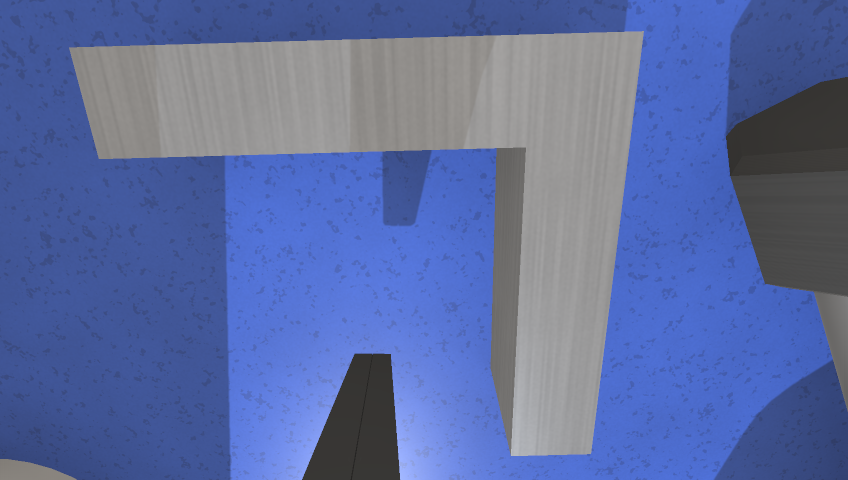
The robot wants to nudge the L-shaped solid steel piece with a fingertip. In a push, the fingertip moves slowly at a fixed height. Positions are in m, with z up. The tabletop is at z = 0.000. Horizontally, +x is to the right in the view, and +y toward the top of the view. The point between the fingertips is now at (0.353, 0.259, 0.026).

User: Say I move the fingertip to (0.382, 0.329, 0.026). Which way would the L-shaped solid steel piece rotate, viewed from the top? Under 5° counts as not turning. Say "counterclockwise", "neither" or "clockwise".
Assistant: neither
